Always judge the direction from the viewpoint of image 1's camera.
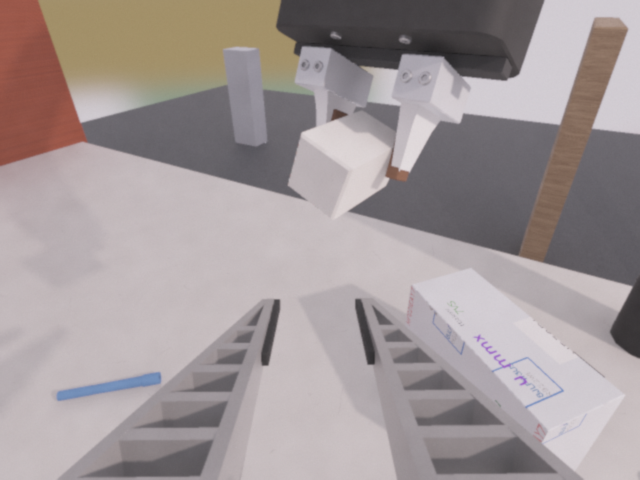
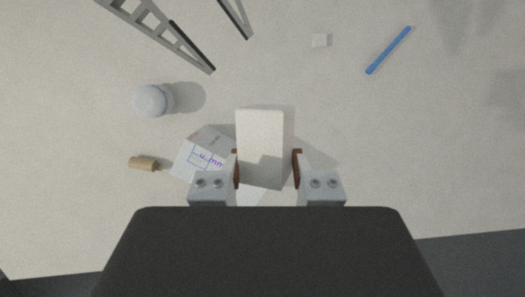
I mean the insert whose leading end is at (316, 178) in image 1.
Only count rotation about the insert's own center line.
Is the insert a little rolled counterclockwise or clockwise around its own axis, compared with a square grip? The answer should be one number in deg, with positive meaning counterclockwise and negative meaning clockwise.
-20
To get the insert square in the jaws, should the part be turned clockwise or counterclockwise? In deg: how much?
counterclockwise, 20°
